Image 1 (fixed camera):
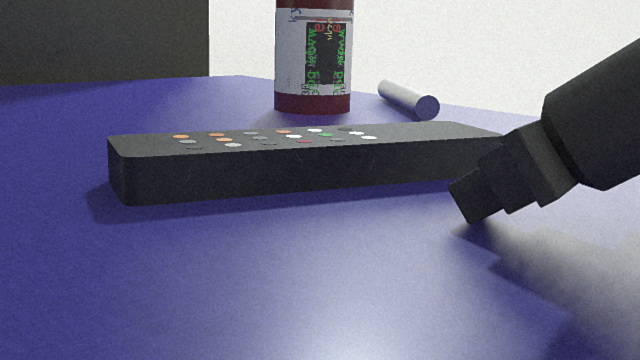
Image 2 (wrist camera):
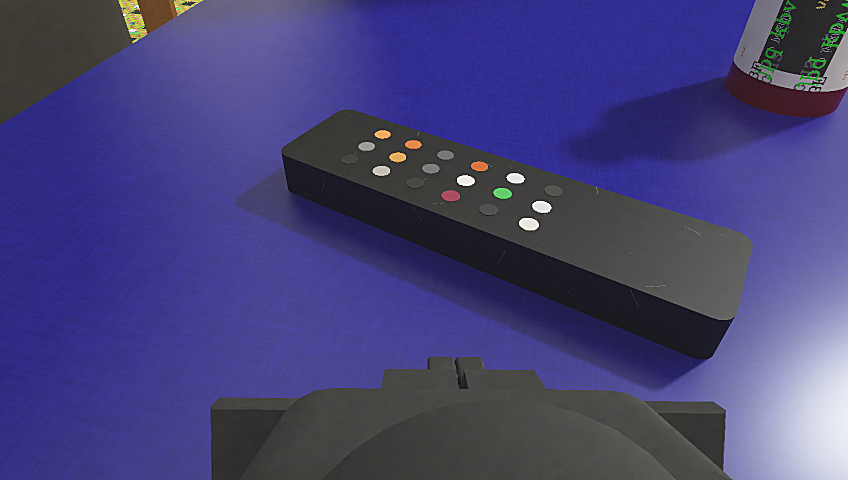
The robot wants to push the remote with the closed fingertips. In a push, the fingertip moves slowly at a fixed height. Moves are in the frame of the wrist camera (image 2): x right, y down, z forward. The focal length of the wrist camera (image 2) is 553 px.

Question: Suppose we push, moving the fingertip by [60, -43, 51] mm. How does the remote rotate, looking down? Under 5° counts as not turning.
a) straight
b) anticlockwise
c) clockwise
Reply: b

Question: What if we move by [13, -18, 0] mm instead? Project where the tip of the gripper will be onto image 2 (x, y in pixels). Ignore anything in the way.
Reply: [499, 324]

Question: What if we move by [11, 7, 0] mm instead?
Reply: [490, 409]

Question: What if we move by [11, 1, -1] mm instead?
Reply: [491, 388]

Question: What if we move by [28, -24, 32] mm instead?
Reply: [527, 291]
